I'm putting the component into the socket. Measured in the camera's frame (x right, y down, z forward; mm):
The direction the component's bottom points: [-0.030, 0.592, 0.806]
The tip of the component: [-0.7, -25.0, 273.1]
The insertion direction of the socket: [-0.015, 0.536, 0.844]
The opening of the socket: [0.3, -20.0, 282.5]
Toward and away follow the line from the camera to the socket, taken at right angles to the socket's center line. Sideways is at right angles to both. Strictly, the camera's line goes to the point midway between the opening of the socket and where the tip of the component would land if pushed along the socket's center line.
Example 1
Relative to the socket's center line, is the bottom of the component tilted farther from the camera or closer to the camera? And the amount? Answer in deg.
3.9 degrees closer
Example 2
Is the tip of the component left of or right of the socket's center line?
Left
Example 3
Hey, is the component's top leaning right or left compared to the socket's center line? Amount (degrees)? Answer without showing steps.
0.8 degrees right
